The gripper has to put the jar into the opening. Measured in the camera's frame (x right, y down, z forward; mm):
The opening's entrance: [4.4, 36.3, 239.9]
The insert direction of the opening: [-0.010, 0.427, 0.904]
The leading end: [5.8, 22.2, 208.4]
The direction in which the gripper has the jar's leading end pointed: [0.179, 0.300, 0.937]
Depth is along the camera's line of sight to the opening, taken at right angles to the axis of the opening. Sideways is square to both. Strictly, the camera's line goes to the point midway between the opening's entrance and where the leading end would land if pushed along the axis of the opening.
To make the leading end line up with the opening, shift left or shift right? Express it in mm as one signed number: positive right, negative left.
-1.2
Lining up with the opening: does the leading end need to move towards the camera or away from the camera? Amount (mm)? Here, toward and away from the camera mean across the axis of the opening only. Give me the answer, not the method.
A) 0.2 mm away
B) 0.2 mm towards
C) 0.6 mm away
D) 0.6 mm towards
C
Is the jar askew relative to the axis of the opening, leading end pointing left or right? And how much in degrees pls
10.1° right
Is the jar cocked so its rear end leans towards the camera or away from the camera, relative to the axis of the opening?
towards
